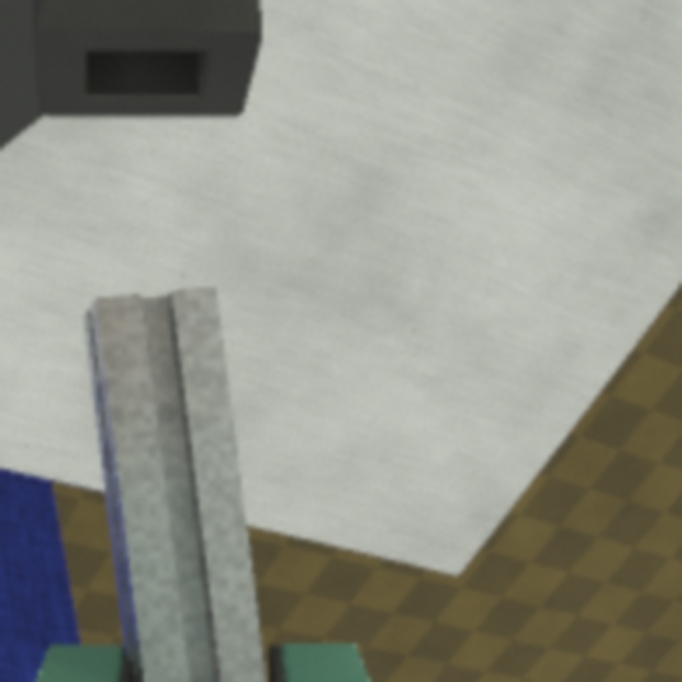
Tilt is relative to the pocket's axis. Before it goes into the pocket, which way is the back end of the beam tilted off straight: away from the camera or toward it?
The back end is tilted 8° away from the camera.
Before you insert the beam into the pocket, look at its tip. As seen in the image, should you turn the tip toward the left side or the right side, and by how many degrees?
The right side, 7 degrees
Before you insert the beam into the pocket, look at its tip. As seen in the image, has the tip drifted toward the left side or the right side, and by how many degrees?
The left side, 7 degrees
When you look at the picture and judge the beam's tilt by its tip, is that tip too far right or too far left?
The tip is too far left.
